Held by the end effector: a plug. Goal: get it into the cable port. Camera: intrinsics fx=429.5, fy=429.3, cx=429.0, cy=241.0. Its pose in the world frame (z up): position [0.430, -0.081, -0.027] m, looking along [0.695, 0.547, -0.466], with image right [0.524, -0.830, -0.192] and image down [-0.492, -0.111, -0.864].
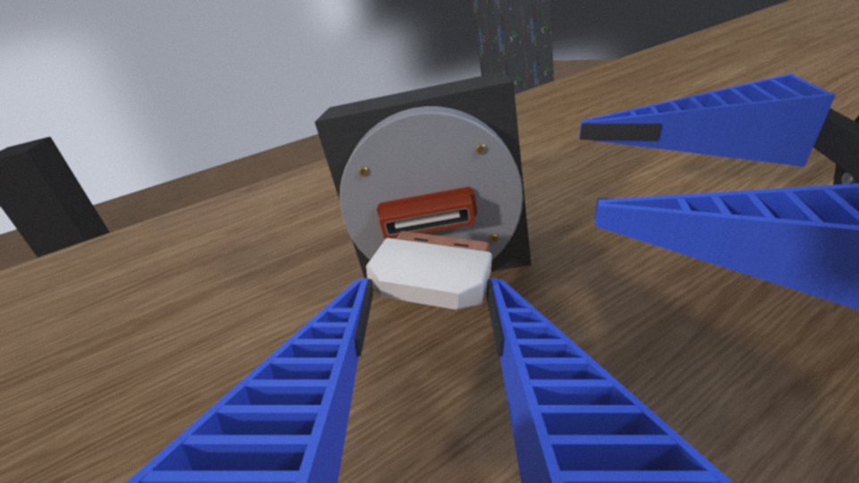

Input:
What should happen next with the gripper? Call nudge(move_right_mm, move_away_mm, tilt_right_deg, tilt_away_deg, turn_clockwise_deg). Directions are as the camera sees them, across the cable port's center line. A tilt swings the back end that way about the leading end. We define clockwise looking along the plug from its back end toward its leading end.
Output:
nudge(-6.5, 0.5, 15, -2, -11)

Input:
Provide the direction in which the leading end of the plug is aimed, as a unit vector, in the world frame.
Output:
[0.96, 0.29, -0.02]

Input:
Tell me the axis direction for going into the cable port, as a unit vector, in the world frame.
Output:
[0.85, 0.53, 0.00]

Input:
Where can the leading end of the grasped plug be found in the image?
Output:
(443, 242)

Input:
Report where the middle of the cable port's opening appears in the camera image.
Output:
(427, 221)

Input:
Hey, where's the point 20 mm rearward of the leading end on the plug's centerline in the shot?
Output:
(429, 270)

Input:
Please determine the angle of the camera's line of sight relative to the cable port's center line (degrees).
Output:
26

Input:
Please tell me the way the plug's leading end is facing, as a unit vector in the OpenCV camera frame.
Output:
[0.27, -0.49, 0.83]

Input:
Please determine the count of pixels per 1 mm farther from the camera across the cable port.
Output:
2.1

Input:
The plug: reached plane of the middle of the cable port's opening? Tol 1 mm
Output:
No

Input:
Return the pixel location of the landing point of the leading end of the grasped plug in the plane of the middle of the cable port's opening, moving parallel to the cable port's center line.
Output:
(442, 220)

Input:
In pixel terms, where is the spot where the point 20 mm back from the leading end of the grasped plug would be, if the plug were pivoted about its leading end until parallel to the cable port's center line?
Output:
(445, 270)

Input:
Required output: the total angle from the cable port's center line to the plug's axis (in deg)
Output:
16
